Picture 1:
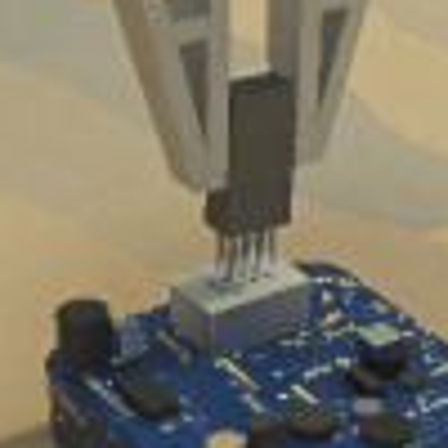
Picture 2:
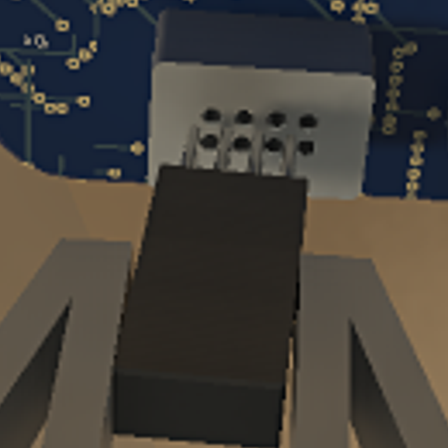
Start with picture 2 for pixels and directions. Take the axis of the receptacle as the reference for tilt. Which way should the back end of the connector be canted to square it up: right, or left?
It should be canted right.
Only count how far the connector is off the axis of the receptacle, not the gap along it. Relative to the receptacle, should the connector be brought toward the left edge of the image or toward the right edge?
It should be brought toward the right edge.
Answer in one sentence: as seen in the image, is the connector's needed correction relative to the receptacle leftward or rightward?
Its needed correction is rightward.
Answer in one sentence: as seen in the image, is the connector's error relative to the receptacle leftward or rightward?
Its error is leftward.
